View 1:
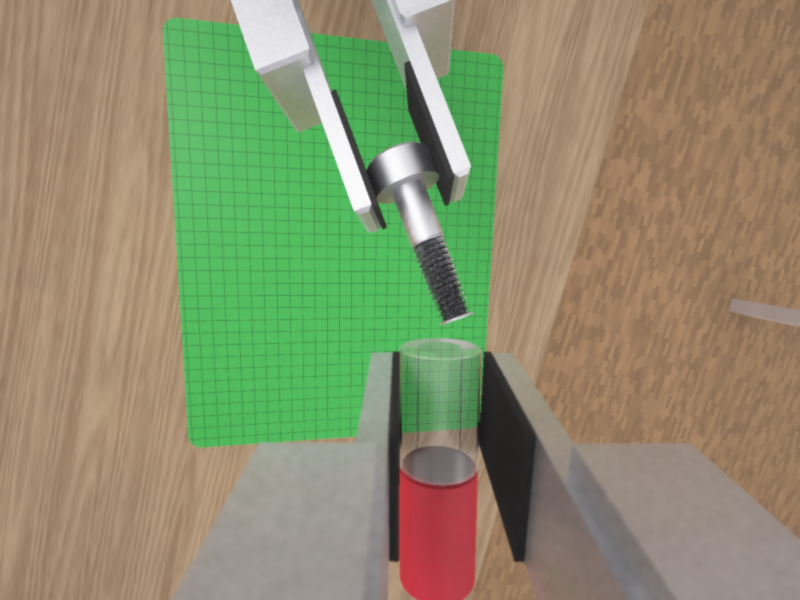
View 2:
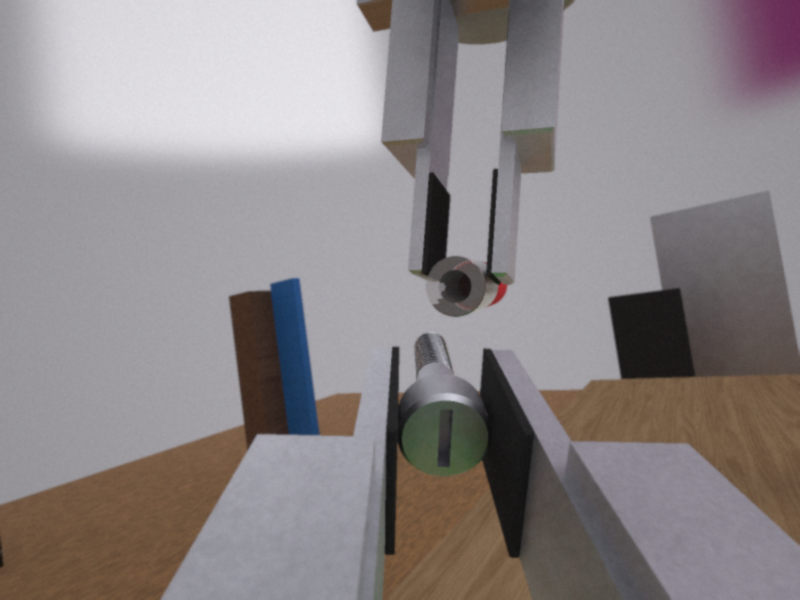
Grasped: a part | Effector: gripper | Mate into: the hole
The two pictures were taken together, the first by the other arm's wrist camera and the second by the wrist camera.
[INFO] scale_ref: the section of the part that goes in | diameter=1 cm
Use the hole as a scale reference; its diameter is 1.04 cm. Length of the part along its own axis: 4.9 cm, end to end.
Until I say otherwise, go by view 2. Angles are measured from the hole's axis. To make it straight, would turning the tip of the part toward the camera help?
Yes
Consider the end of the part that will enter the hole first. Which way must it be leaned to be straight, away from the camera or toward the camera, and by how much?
Toward the camera, 15.1°
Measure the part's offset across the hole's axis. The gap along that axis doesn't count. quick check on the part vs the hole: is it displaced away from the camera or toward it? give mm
away from the camera, 13 mm
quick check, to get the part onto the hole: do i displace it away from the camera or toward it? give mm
toward the camera, 13 mm
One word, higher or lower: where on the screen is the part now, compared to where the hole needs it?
lower
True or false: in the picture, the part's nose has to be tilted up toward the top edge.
False
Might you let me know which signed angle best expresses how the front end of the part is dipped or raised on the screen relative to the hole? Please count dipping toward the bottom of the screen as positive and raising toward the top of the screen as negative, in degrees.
-18.6°
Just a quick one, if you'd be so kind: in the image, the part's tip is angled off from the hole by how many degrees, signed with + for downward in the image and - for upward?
-18.6°
